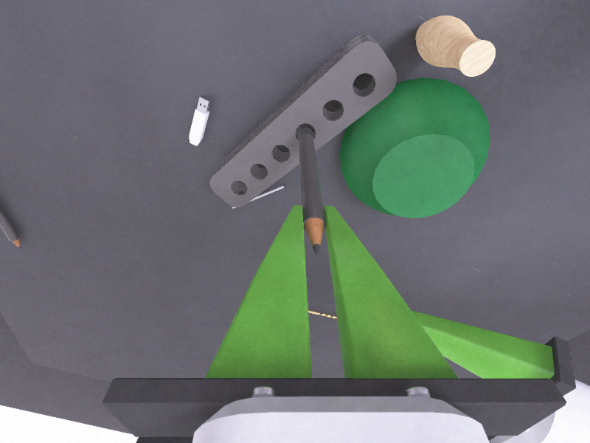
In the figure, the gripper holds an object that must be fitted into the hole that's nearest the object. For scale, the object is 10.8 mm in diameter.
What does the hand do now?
Tilt the object's back end 7° left, pivoting on its leading end. Then push it straight in.
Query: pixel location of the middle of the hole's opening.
(305, 133)
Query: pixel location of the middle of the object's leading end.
(305, 133)
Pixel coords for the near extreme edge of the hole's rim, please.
(307, 124)
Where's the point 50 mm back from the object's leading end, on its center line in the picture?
(308, 165)
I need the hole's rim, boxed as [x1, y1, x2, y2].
[295, 124, 315, 142]
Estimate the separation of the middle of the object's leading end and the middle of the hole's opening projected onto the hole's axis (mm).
1 mm
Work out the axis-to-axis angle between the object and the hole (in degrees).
7°
